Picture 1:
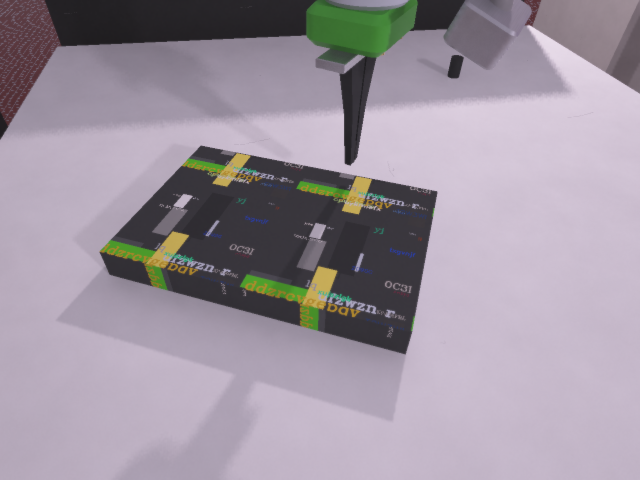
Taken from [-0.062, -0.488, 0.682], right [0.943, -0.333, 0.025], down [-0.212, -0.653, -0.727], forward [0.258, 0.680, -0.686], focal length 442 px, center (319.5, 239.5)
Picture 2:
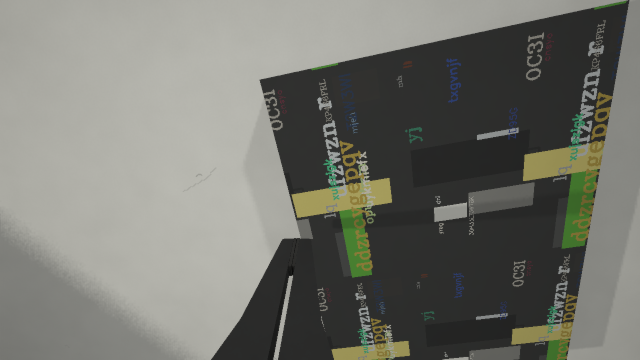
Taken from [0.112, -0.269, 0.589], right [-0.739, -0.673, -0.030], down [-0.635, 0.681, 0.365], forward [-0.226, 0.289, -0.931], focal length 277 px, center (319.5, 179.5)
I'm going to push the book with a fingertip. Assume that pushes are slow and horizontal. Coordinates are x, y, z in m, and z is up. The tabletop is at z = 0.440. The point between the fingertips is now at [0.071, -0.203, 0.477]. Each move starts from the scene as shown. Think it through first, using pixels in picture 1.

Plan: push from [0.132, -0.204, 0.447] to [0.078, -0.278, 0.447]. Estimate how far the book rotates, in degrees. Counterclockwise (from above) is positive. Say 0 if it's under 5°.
Center of mass: [284, 230]
Path: [410, 178] to [393, 245]
Looking along the push, its line passes 0.083 m left of the center of mass.
Pushing on the left turns it clockwise.
Answer: -23

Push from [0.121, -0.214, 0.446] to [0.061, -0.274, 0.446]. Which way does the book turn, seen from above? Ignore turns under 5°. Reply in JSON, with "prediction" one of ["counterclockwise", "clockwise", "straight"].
Center of mass: [284, 230]
Path: [404, 188] to [370, 247]
Looking along the push, its line passes 0.065 m left of the center of mass.
Pushing on the left turns it clockwise.
Answer: {"prediction": "clockwise"}

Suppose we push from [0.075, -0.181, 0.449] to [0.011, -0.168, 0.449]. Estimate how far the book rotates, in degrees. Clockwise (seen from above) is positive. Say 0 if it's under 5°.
Center of mass: [284, 230]
Path: [343, 174] to [271, 178]
Looking along the push, its line passes 0.073 m right of the center of mass.
Pushing on the right turns it counterclockwise.
Answer: -9
